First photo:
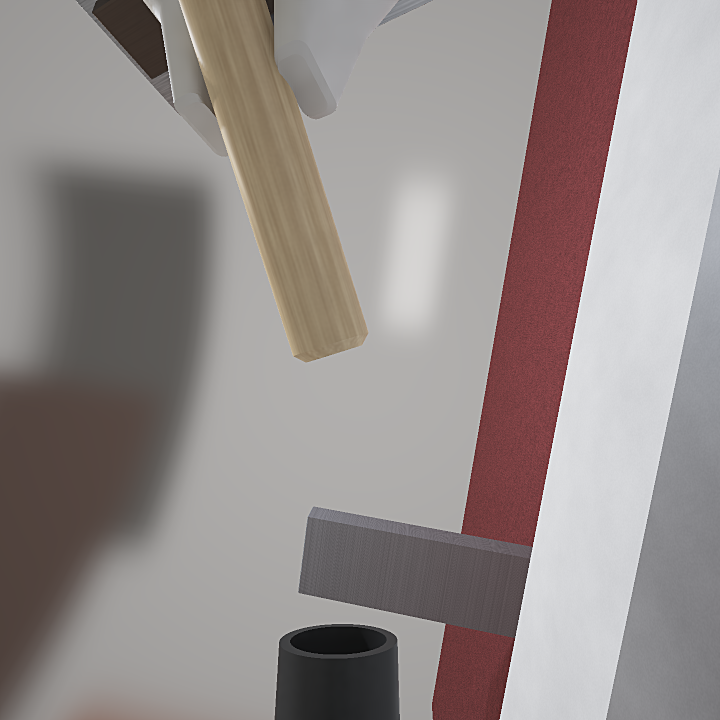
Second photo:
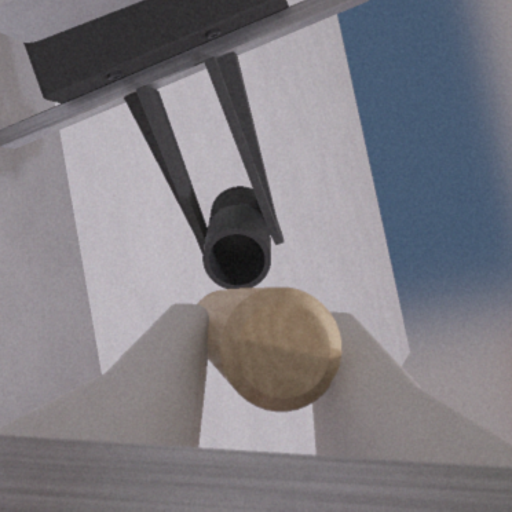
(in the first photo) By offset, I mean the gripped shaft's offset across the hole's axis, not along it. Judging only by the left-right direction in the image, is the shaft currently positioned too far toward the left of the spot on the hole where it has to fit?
Yes

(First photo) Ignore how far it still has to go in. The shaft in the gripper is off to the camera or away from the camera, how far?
To the camera, 7.7 mm.

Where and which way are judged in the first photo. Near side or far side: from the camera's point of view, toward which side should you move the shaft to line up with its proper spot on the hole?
Far side

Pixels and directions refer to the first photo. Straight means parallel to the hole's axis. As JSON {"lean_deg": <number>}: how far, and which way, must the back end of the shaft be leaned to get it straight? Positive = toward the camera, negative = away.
{"lean_deg": -23}

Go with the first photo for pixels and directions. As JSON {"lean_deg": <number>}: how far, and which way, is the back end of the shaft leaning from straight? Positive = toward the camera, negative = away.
{"lean_deg": 23}

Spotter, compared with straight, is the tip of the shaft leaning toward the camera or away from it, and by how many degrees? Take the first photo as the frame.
Away from the camera, 23°

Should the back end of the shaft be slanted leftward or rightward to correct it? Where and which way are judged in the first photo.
It should be slanted rightward.

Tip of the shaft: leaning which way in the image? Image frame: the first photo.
Right
